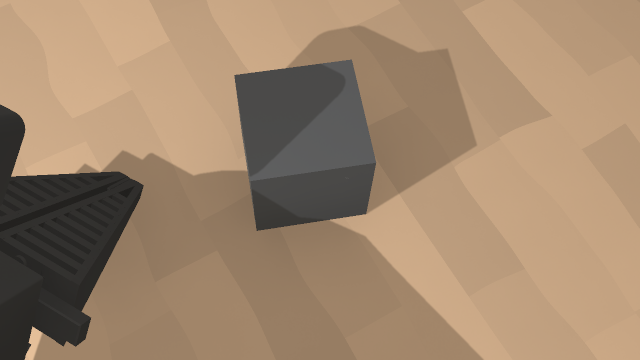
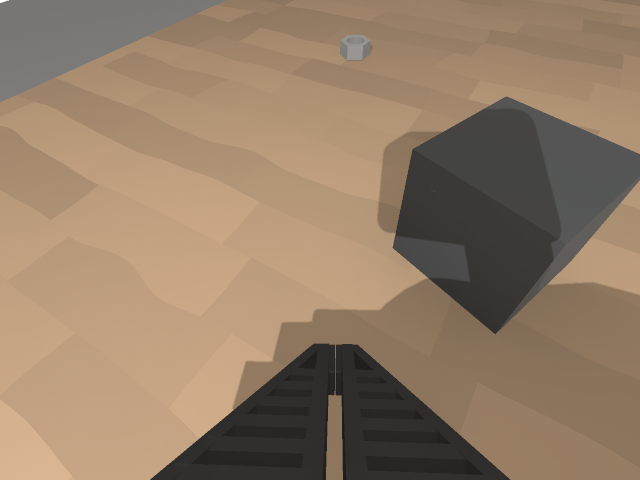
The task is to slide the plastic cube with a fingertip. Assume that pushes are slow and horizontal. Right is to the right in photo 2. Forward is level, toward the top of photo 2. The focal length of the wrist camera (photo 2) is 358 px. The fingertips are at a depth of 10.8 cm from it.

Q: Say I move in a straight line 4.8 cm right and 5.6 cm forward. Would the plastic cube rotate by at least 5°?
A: Yes

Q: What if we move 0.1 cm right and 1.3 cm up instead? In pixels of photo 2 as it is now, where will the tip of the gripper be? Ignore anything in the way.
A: (340, 335)
